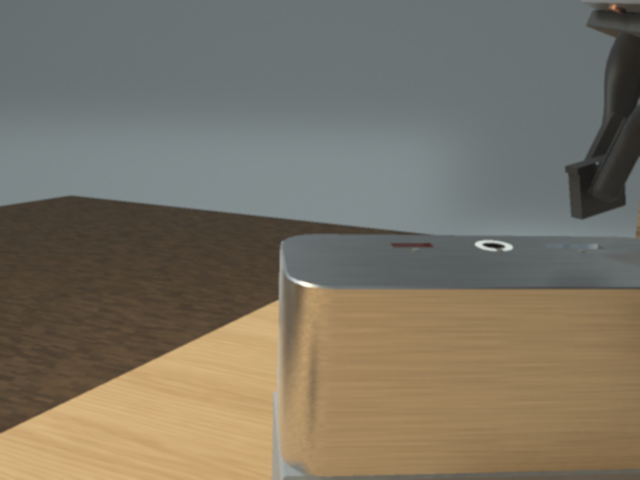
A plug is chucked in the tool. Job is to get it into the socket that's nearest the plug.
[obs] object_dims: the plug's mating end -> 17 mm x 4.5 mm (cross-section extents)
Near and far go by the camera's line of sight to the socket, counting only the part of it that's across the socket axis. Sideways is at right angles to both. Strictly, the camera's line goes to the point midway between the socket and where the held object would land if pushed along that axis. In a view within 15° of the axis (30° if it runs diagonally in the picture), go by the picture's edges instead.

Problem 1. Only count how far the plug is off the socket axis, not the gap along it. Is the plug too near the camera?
No
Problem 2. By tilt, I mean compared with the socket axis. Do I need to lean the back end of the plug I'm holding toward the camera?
No.
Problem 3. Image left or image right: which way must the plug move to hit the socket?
Image left
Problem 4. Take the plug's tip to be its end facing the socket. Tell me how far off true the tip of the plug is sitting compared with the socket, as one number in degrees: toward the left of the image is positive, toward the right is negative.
-10°
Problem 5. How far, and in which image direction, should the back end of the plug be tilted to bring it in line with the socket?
10° to the right
